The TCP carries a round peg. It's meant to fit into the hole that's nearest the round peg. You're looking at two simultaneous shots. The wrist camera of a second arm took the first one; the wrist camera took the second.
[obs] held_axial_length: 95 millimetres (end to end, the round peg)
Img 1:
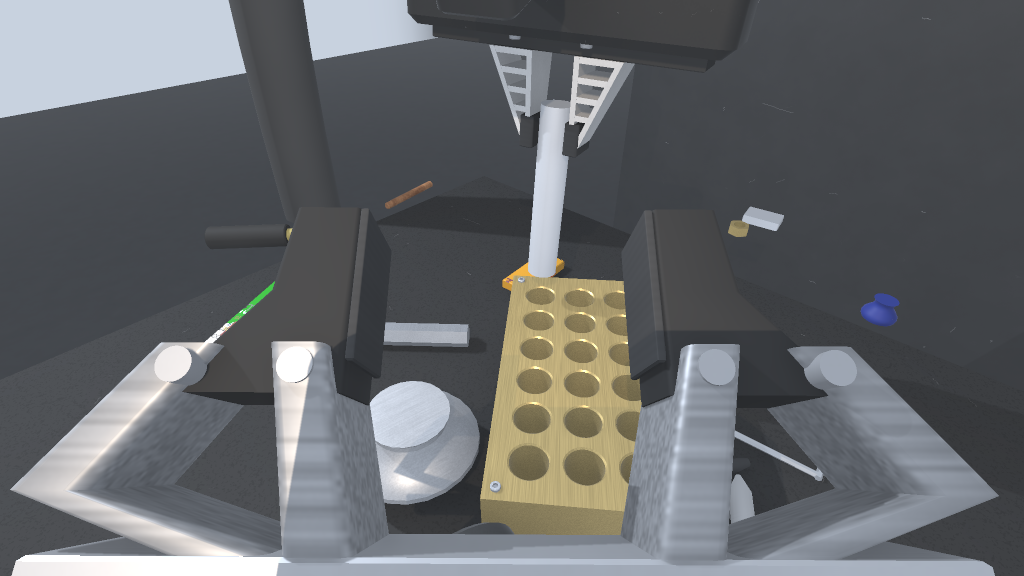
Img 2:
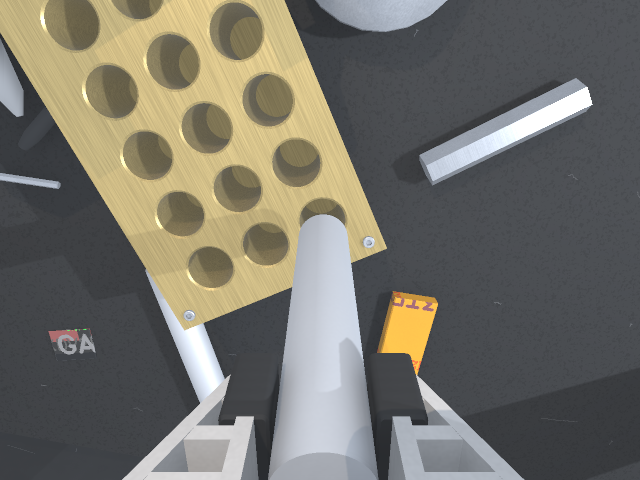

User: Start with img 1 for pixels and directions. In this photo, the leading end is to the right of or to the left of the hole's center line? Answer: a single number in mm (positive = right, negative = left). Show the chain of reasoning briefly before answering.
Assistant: Leading end at (541, 270), hole at (540, 295)
Gap along the axis ≈ 18.9 mm
Pushed straight in, it lands at (540, 295)
Its miss has a component of 0.1 px left
Scale that way ≈ 1.64 px/mm
Offset = 0.1 / 1.64 = 0.1 mm
So: -0.1
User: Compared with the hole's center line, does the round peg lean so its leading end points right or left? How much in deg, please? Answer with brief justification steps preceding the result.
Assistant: Leading end at (541, 270)
50 mm back along its center line: (549, 190)
If it were straight, that would be at (545, 192)
The difference has a component of 4.0 px right
At about 1.88 px/mm, that's 4.0 / 1.88 = 2.1 mm
Its tail end leans asin(2.1 / 50) = 2° that way, so its leading end points left
So: 2° left
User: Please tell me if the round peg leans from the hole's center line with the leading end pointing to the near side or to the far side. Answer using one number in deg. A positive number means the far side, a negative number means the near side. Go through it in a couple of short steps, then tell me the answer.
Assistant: If it were straight, the round peg would be seen about 56° from end-on
It's seen about 59° from end-on
Its tail end leans 59 - 56 = 3° to the far side, so its leading end points to the near side
So: -3
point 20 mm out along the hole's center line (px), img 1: (541, 268)
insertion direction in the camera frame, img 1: [0.00, 0.81, 0.59]
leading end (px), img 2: (323, 237)
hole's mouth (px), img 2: (322, 221)
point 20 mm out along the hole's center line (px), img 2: (323, 239)
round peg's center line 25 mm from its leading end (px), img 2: (323, 271)
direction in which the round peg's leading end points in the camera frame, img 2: [0.00, -0.39, 0.92]
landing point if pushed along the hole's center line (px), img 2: (322, 220)
